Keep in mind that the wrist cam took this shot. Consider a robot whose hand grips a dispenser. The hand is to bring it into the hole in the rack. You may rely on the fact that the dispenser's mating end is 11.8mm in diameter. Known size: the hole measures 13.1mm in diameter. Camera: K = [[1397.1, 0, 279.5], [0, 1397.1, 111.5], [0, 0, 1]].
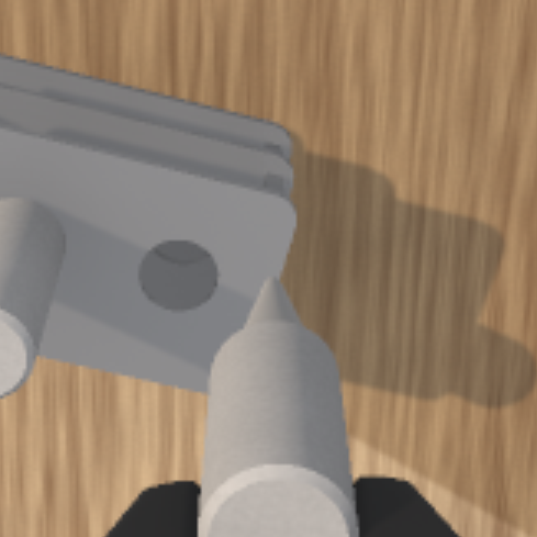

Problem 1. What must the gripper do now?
Tilt the dispenser's tail end 7° away from the camera, pivoting on its leading end. Shift the dispenser 1.4 cm left and 1.5 cm away from the camera. Then push it straight in.
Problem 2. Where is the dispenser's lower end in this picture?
(272, 285)
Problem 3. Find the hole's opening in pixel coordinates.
(178, 275)
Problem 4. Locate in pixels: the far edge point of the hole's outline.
(177, 311)
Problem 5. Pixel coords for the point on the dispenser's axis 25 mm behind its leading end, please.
(274, 360)
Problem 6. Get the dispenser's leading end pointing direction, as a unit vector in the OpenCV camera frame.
[-0.01, -0.25, 0.97]
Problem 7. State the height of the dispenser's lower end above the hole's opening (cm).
2.9
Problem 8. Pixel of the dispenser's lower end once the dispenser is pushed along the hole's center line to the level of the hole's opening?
(270, 197)
